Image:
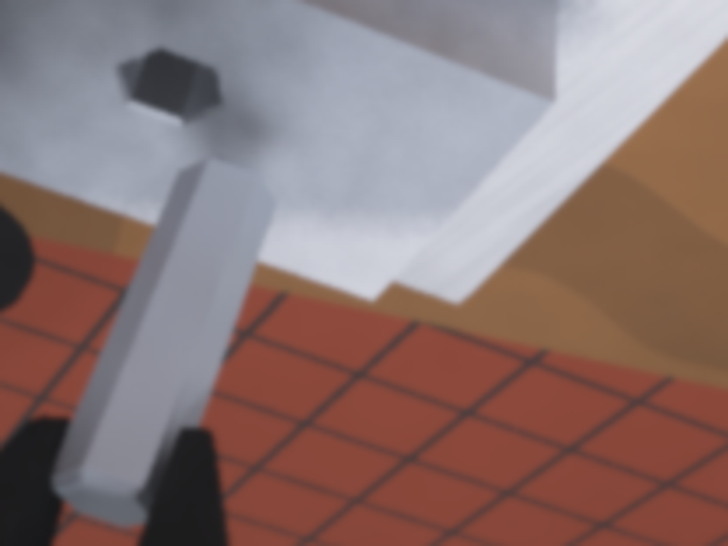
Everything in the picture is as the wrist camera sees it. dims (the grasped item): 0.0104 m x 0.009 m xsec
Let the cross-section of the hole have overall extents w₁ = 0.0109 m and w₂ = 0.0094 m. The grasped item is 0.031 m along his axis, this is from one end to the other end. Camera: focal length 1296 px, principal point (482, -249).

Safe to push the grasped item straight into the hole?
No. Swing the grasped item's tail end 6° right and 5° to the near side, pivoting on its leading end. Twist it 11° clockwise, as seen from its tail end. Shift the grasped item 8 mm left and 8 mm to the near side. Then push it straight in.
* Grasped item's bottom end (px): (230, 181)
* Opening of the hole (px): (170, 87)
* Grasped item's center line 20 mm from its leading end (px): (153, 377)
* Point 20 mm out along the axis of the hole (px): (111, 274)
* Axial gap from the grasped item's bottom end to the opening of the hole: 3 mm
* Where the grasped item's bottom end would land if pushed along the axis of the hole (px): (238, 151)
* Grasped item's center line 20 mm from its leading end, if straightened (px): (181, 376)
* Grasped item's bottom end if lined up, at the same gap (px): (161, 116)
